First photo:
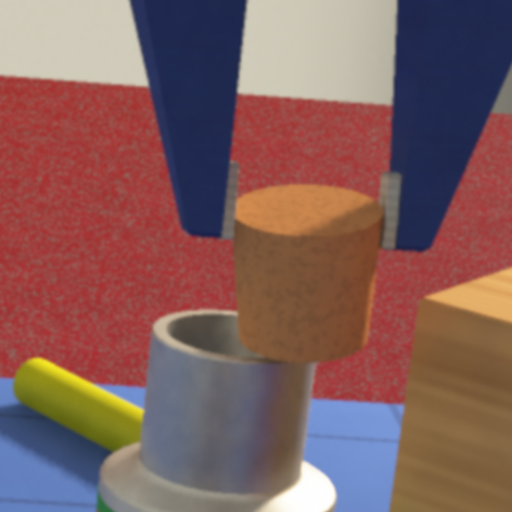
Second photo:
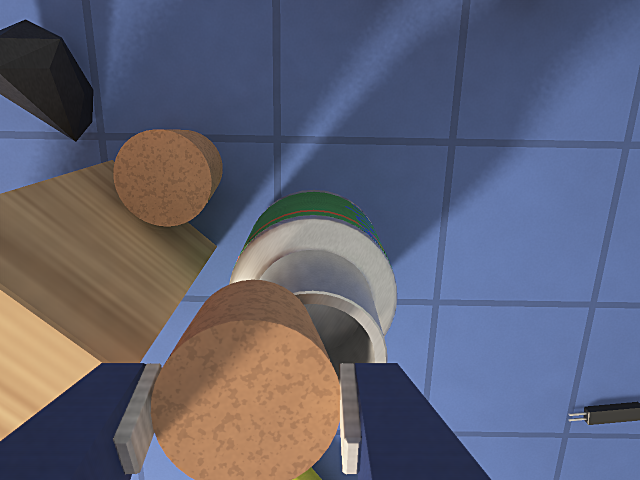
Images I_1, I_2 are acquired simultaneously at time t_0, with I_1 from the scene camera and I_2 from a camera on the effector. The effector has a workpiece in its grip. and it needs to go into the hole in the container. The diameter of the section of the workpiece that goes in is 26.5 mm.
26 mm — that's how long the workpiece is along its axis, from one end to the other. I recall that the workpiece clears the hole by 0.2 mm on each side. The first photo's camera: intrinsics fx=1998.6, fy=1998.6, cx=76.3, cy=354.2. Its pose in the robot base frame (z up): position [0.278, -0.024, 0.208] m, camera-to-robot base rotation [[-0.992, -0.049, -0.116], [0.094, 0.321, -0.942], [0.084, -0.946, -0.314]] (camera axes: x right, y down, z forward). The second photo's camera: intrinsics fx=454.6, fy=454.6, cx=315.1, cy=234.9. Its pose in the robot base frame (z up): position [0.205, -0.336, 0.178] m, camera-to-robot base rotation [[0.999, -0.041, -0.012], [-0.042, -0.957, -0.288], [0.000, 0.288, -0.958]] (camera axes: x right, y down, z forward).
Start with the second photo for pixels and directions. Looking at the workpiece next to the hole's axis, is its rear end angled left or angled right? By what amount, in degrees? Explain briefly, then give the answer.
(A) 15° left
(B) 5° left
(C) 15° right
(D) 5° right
Leading end at (253, 337)
20 mm back along its center line: (249, 388)
If it were straight, that would be at (237, 399)
The difference has a component of 11.5 px right
At about 6.22 px/mm, that's 11.5 / 6.22 = 1.8 mm
Its rear end leans asin(1.8 / 20) = 5° that way, so its leading end points left
=> D
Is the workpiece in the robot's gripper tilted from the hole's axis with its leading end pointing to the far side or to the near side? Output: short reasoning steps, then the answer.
If it were straight, the workpiece would be seen about 30° from end-on
It's seen about 24° from end-on
Its rear end leans 30 - 24 = 6° to the near side, so its leading end points to the far side
=> Far side
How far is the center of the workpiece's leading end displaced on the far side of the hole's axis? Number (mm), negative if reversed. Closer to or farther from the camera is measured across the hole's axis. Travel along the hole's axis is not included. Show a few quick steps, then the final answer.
The second photo: leading end at (253, 337), hole at (312, 361)
The first photo: leading end at (302, 336), hole at (234, 334)
Let g be the gap along the axis, d the offset away from the second photo's camera, and s the offset to the right in the second photo
s ≈ -12.8 mm
In the second photo it looks -4.6 mm out along the axis: 0.53 g + 0.84 d + 0.1 s = -4.6
In the first photo it looks 1.2 mm out along the axis: 0.95 g + 0.3 d - 0.01 s = 1.2
Solving: g = 3.0 mm, d = -5.8 mm
=> -5.8
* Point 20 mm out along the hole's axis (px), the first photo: (245, 236)
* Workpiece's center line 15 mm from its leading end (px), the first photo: (305, 263)
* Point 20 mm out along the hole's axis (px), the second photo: (311, 425)
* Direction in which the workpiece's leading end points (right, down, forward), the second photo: [-0.11, -0.20, 0.98]
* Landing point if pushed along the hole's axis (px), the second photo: (255, 330)
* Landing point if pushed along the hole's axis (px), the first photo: (300, 350)
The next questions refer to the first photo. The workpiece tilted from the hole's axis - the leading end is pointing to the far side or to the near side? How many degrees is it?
Far side, 6°
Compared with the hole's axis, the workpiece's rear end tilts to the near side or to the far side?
Near side
